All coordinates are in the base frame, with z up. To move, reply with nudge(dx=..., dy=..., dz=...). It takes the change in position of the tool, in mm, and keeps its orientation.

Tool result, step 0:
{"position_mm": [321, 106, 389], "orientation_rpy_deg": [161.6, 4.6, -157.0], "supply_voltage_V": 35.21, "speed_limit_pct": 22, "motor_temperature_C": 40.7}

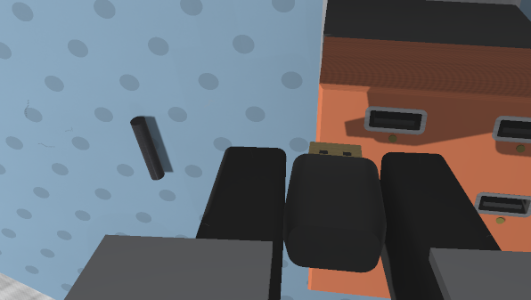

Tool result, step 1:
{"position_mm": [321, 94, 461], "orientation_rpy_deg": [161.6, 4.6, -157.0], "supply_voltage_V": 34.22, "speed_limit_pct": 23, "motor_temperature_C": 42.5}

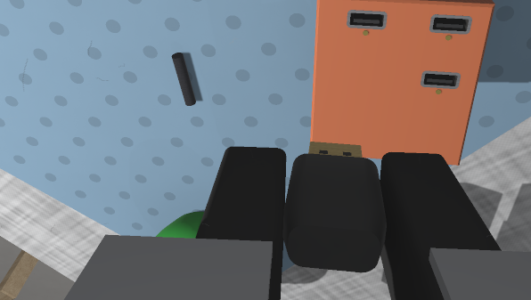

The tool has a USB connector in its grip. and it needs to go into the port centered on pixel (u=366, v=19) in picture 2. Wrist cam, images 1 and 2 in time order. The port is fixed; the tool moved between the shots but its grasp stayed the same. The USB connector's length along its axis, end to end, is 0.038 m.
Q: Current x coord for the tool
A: 321

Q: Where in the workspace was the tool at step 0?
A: [321, 106, 389]

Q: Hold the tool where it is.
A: nudge(dx=0, dy=0, dz=0)
